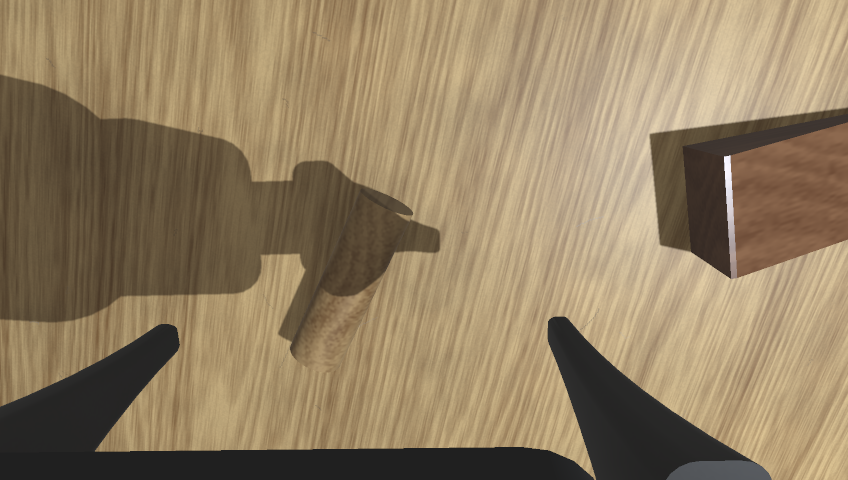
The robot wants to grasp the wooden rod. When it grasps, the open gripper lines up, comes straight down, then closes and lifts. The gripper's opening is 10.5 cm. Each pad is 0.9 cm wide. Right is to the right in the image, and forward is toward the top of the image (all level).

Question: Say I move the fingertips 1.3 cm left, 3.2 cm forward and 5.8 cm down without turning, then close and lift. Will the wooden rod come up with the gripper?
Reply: No.

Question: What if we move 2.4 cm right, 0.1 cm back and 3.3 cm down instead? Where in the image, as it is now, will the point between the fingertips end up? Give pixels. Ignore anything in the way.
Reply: (446, 295)

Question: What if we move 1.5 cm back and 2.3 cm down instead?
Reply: (372, 343)

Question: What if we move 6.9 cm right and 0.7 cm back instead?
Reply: (603, 360)
